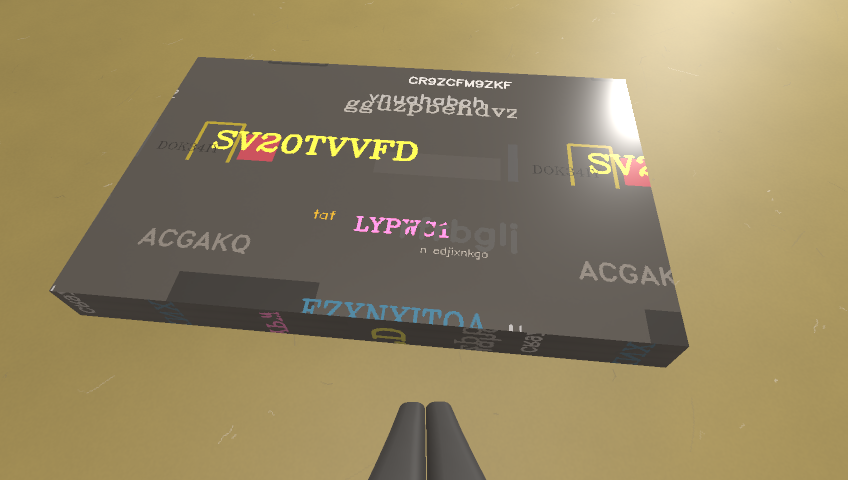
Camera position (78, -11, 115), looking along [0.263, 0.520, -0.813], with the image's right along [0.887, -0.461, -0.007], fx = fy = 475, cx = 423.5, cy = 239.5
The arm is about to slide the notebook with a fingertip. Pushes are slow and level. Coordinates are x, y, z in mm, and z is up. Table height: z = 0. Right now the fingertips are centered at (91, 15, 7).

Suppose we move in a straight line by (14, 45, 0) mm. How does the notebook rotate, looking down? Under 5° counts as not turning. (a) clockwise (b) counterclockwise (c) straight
c

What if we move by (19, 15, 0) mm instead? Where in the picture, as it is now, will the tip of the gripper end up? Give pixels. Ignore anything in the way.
(465, 321)

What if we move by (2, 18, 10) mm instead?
(396, 325)
